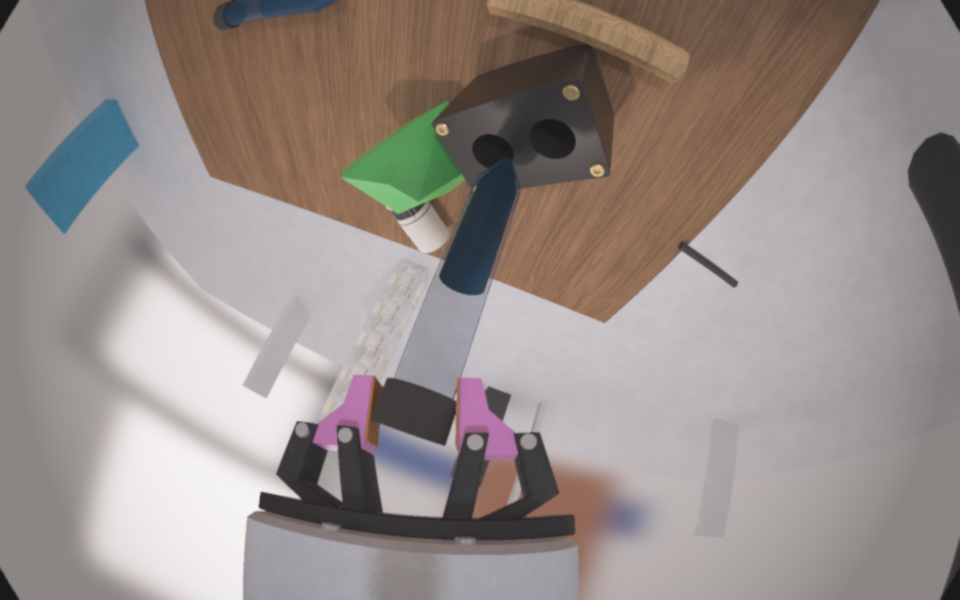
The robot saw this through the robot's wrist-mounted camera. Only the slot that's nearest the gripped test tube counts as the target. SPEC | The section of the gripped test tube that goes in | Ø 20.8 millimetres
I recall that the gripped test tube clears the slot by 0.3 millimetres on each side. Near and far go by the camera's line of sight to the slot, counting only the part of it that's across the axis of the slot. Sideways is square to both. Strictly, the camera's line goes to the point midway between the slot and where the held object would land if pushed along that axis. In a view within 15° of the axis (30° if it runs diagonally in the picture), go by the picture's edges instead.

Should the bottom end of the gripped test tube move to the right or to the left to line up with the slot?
Left
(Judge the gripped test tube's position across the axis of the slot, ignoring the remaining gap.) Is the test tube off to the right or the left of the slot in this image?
The right
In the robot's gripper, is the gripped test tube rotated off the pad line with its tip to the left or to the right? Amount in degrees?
Right, 16.7 deg
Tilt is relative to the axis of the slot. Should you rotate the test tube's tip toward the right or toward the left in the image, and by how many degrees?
Toward the right, 3.6°
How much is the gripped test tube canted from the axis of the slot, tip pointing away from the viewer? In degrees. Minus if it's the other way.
-4.1
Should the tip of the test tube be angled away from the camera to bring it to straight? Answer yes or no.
yes
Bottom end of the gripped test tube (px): (507, 161)
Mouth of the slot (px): (492, 152)
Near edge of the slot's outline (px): (500, 137)
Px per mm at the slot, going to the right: 2.0
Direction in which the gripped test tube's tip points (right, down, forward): [0.29, -0.86, 0.42]
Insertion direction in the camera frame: [0.32, -0.81, 0.49]
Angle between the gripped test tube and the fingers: 19.0 deg
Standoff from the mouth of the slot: 4.7 mm
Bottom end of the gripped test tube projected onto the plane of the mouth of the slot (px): (510, 156)
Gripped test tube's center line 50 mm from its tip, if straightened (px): (472, 233)
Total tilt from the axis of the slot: 5.5 deg
